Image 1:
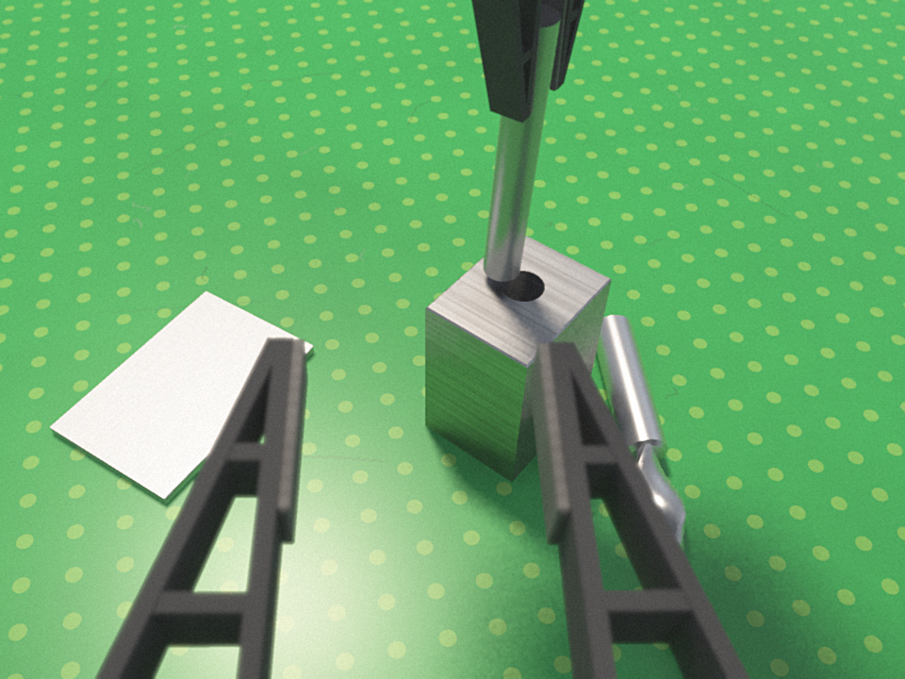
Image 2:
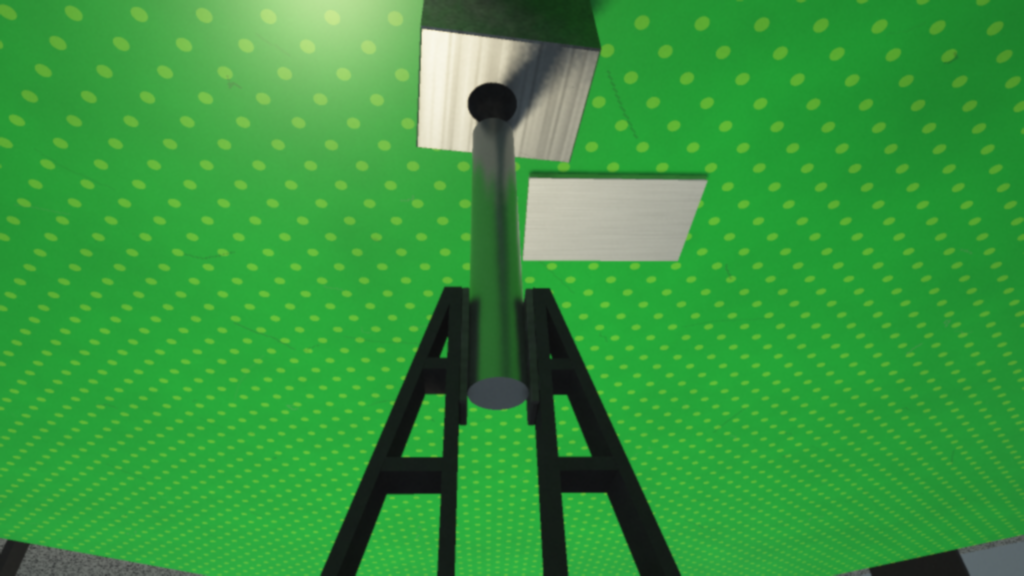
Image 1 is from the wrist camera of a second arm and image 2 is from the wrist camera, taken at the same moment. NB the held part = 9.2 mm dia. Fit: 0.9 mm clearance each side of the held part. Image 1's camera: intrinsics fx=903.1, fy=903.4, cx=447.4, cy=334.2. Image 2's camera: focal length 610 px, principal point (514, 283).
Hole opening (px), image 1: (522, 285)
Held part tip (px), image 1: (501, 268)
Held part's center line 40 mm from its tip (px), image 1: (520, 133)
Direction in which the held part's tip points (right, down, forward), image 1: [-0.05, 0.66, 0.75]
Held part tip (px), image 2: (493, 135)
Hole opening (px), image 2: (492, 104)
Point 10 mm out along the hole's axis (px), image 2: (492, 132)
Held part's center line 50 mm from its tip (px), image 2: (496, 307)
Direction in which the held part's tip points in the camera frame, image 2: [-0.04, -0.74, 0.67]
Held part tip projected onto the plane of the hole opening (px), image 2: (492, 127)
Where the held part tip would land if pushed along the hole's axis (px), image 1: (500, 277)
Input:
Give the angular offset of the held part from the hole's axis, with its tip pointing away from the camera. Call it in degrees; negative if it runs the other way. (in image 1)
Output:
1
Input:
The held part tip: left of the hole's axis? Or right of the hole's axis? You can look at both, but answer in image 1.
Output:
Left
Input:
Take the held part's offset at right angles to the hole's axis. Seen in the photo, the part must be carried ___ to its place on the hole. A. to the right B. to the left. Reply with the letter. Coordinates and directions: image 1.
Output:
A
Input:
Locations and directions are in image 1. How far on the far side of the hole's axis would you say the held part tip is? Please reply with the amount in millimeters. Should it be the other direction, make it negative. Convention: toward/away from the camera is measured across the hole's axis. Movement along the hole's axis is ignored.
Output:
2
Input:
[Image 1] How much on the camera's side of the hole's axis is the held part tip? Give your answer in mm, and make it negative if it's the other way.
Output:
-2
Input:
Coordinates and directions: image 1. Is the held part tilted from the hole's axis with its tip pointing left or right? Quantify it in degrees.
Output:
Left, 2°
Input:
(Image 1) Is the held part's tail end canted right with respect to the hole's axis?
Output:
Yes
